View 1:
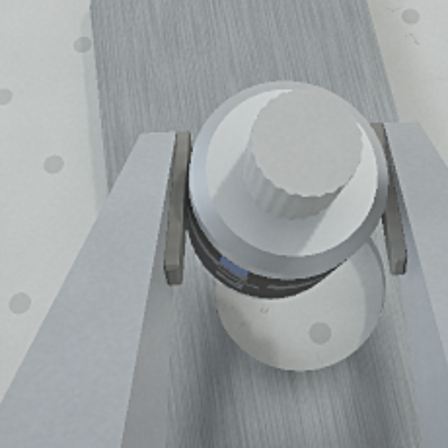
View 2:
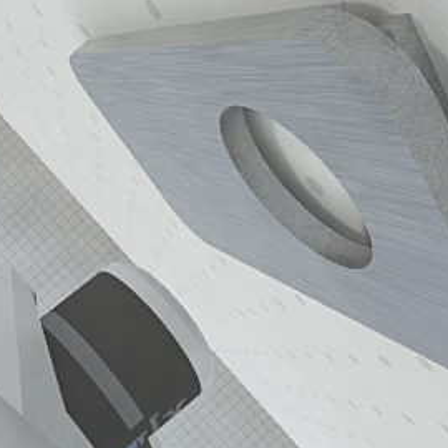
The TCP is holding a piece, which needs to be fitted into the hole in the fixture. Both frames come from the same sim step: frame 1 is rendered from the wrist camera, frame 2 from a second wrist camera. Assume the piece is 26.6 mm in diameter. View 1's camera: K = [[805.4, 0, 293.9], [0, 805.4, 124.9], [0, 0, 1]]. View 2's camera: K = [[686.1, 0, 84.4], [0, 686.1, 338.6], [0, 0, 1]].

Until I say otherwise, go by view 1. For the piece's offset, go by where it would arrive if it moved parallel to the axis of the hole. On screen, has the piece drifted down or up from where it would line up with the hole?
Up
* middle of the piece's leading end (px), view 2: (168, 317)
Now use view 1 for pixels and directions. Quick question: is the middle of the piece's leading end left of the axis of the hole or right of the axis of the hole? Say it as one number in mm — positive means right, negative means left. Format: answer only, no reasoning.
-5.5
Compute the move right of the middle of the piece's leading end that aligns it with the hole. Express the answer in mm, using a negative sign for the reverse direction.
5.5
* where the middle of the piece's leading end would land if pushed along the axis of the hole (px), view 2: (291, 208)
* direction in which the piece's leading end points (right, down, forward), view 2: [0.77, -0.62, 0.14]
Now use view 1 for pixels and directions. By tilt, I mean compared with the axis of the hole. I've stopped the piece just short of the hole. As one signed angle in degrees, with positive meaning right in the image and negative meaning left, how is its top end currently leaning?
8°
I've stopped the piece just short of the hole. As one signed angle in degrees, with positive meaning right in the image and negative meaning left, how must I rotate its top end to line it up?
-8°
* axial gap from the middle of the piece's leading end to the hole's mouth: 27.8 mm
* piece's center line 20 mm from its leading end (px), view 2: (77, 391)
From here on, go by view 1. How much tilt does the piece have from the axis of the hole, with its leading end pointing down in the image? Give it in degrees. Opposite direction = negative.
-6
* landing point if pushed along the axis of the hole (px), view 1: (271, 265)
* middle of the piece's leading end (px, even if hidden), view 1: (266, 220)
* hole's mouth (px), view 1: (299, 281)
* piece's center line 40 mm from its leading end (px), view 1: (304, 147)
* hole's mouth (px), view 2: (291, 190)
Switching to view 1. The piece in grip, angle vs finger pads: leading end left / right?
left
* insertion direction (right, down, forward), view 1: [0.00, 0.43, 0.90]
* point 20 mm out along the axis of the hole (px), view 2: (197, 273)
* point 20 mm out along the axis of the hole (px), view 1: (299, 252)
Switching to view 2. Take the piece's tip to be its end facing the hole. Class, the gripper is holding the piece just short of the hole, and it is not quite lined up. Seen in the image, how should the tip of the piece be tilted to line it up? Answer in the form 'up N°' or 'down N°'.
up 3°
